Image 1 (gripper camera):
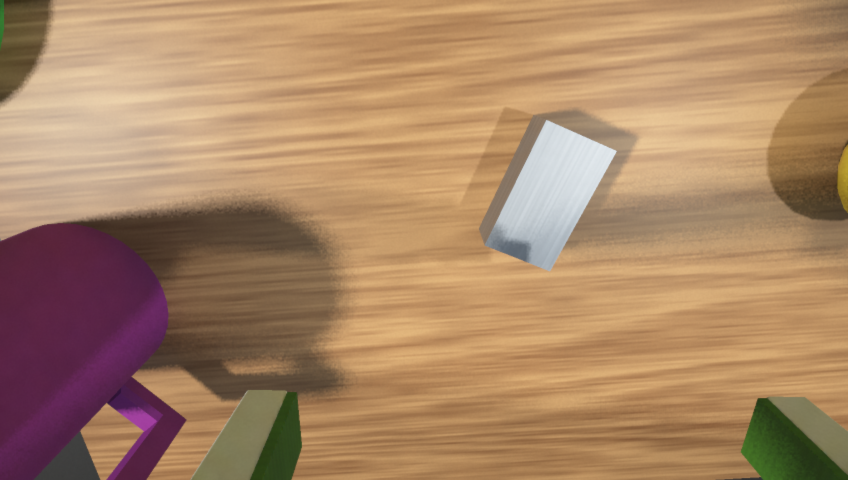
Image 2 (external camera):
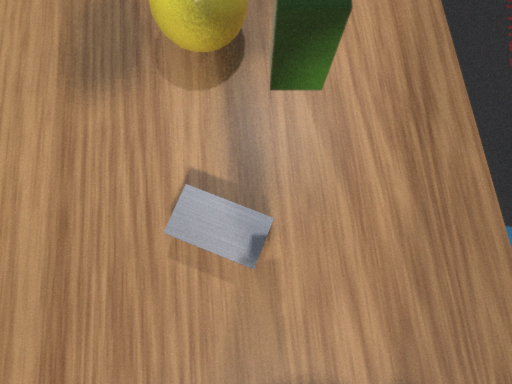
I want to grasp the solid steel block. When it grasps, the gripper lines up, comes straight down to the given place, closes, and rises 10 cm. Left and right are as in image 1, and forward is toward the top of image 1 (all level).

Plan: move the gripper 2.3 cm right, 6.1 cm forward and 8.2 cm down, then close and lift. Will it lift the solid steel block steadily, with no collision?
No.

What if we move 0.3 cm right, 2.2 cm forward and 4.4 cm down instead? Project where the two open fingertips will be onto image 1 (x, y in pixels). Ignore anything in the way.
(343, 249) and (677, 254)

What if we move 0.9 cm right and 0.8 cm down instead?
(348, 393) and (763, 399)
